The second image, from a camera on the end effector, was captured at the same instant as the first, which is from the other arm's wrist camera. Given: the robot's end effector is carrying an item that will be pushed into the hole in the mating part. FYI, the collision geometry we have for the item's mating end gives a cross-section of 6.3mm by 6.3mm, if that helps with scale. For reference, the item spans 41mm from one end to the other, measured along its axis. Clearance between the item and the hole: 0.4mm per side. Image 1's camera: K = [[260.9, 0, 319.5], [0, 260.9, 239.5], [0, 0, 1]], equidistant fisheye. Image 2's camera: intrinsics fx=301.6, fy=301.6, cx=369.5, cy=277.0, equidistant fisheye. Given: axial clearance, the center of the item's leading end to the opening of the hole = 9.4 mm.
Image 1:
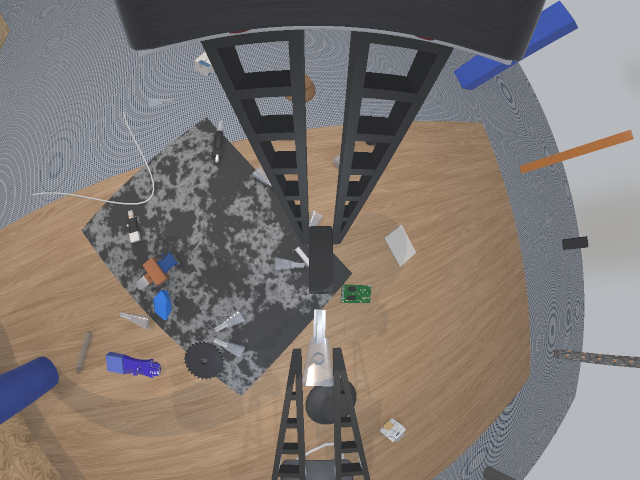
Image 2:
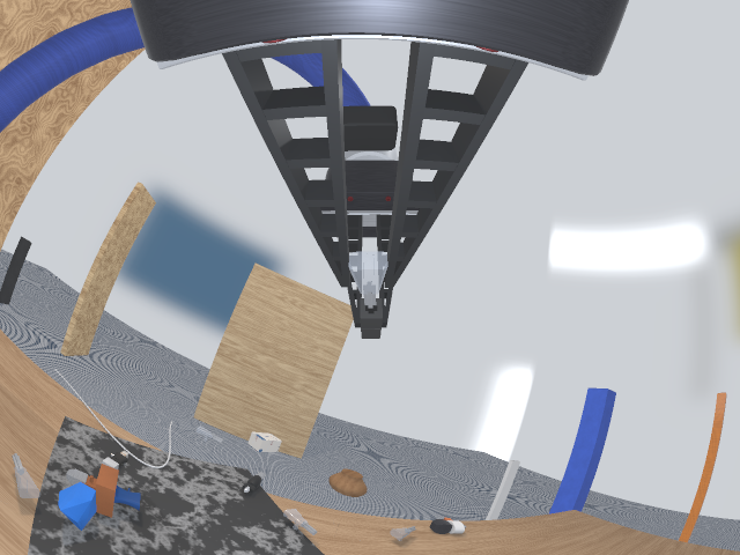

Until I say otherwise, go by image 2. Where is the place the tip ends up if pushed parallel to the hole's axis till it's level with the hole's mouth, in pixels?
(370, 310)
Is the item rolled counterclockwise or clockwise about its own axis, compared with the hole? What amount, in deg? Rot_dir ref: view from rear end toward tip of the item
Unclear from this view: probably between 8 degrees clockwise and 20 degrees counterclockwise. I'd look again from closer, or from another side.
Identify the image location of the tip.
(370, 303)
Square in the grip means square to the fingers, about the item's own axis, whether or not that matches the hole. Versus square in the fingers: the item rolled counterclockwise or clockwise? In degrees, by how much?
Hard to tell from this view: somewhere between 8 degrees clockwise and 20 degrees counterclockwise. I'd look again from closer, or from another side.
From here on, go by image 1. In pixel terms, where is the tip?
(319, 309)
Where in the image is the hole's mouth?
(320, 292)
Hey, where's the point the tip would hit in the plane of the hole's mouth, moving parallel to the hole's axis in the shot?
(319, 292)
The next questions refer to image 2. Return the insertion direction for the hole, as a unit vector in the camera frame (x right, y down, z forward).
[0.00, 0.51, 0.86]
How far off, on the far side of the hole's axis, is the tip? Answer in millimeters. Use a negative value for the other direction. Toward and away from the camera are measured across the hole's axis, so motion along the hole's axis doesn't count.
-1
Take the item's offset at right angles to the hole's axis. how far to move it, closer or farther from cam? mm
farther, 1 mm
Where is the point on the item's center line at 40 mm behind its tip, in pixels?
(368, 262)
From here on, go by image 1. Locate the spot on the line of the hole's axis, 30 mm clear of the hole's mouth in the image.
(321, 347)
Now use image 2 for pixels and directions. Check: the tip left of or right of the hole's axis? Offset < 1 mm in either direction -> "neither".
neither
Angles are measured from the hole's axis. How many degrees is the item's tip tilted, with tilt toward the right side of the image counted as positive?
2°
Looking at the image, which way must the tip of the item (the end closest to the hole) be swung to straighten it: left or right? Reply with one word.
left
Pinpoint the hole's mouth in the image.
(371, 308)
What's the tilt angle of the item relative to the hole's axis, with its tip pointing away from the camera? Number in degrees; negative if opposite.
-1
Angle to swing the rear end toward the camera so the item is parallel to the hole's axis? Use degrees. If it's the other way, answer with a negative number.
1
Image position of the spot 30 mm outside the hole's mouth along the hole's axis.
(371, 282)
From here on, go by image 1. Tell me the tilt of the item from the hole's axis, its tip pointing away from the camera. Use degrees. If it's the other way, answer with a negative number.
1
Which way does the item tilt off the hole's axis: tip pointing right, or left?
Right
